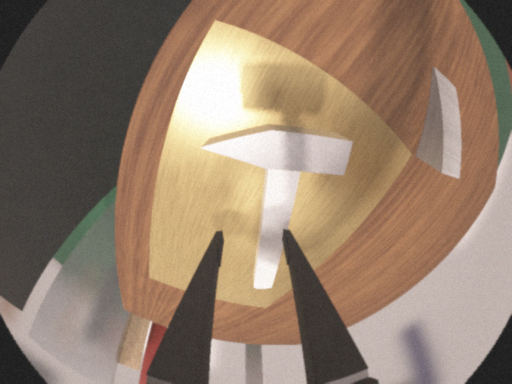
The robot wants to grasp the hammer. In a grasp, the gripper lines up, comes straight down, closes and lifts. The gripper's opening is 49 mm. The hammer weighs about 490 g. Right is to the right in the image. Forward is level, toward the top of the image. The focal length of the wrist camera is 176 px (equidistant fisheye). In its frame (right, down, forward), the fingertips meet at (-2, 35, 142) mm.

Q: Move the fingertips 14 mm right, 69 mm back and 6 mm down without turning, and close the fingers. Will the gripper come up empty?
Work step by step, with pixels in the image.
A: Open fingertips: (244, 273) and (287, 272)
Their height above the table: 25 mm
Way in: clear.
Between the pads: nothing. They close 5 mm short of it.
Answer: Yes.
